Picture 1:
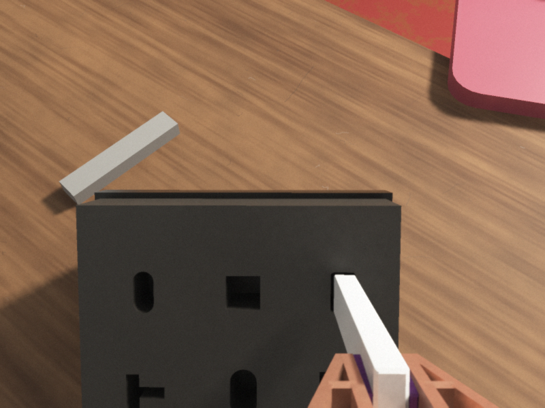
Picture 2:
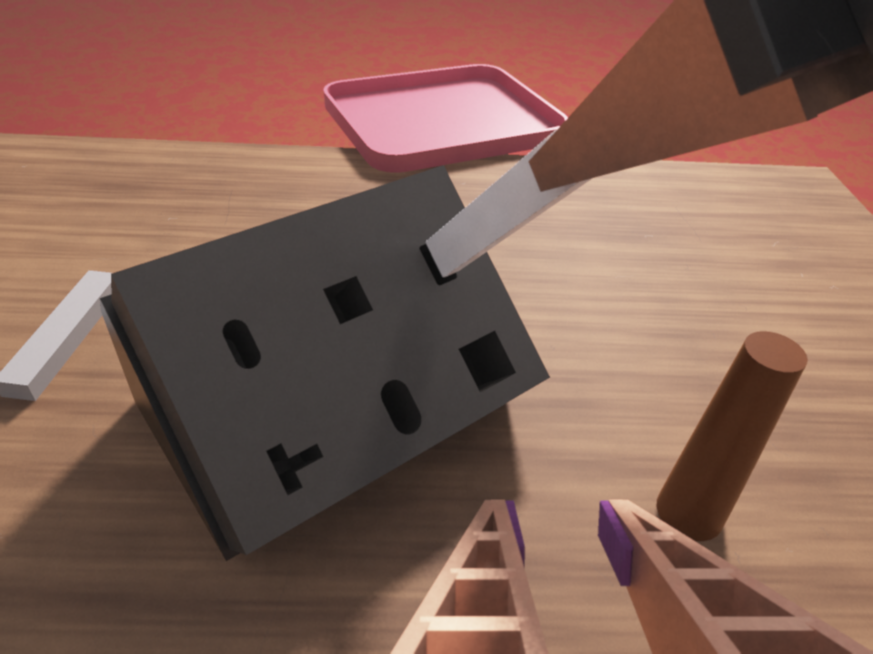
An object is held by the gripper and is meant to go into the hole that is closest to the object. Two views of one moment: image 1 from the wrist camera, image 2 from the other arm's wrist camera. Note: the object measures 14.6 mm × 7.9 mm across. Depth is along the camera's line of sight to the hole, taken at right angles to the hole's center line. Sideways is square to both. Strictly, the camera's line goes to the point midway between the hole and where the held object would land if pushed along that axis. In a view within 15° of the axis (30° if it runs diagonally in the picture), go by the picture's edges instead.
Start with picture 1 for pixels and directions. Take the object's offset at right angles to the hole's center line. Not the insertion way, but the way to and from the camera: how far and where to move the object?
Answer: 0.8 mm farther from the camera
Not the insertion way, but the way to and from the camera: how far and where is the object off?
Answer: 0.8 mm too close to the camera
